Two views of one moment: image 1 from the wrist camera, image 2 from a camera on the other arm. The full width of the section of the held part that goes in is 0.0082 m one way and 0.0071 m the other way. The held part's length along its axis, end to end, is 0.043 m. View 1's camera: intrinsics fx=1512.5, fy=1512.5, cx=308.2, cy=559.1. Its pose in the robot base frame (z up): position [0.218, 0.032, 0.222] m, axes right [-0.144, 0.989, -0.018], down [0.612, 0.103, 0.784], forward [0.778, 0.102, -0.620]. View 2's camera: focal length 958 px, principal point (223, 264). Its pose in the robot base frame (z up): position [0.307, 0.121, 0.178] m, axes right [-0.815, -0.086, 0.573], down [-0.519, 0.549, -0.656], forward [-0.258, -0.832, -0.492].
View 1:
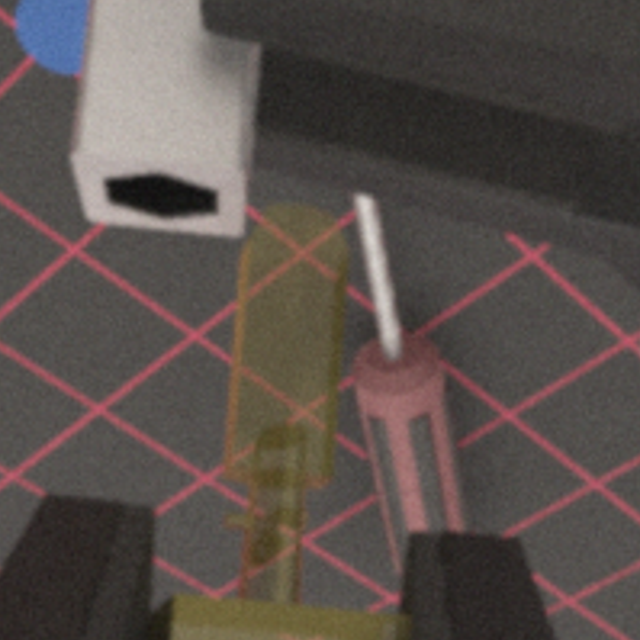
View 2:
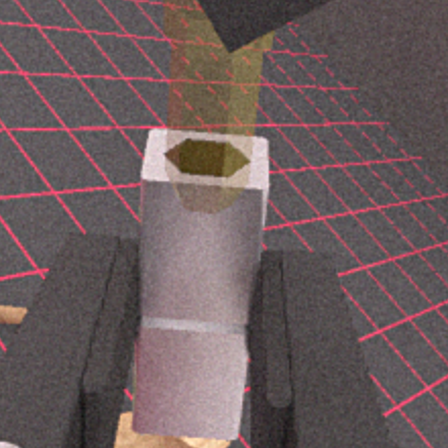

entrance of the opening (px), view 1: (161, 197)
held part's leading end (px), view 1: (297, 216)
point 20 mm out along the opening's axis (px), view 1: (132, 469)
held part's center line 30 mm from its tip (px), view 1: (265, 630)
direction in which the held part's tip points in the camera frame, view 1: [0.07, -0.99, 0.14]
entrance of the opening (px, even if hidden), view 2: (207, 157)
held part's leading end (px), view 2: (204, 200)
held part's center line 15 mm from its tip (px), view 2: (216, 54)
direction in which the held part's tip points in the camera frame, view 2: [-0.08, 0.82, 0.57]
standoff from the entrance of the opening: 0.5 mm
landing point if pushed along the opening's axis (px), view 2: (204, 204)
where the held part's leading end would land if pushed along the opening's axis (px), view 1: (297, 210)
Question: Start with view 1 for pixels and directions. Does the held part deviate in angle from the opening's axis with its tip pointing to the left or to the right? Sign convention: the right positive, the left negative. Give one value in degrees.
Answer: -1
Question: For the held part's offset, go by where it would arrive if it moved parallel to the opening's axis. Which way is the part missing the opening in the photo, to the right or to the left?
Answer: It's missing it to the right.
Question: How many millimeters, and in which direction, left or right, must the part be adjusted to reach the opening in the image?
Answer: 9.8 mm, left
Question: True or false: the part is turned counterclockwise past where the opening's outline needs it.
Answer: False
